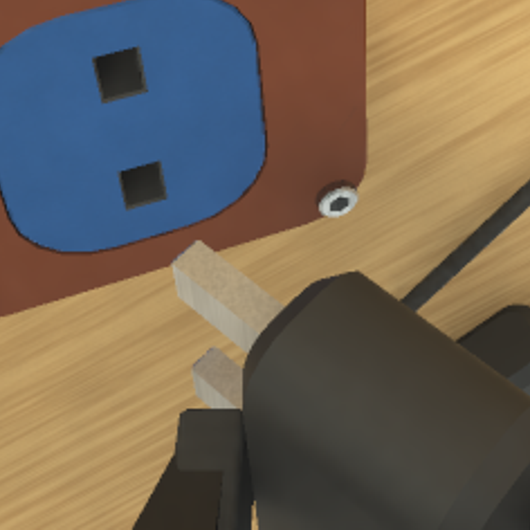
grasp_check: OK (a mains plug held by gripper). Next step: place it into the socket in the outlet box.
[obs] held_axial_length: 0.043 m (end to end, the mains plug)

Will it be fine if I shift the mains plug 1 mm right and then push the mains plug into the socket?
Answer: No. That move goes the wrong way. Swing the mains plug's back end 28.9° left and 4.3° to the near side, pivoting on its tip. Move the mains plug 1 mm left. Then push it straight in.

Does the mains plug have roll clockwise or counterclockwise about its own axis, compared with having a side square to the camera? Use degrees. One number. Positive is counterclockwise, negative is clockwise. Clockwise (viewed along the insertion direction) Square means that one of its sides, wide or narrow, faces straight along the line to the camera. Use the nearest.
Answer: -19.9

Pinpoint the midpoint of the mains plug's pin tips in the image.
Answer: (194, 319)

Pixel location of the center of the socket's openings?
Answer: (132, 133)

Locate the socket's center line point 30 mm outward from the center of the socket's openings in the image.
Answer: (186, 311)

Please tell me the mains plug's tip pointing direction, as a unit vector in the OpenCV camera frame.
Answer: [-0.77, -0.44, 0.46]

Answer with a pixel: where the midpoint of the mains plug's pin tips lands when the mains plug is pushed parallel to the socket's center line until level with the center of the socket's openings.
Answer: (136, 131)
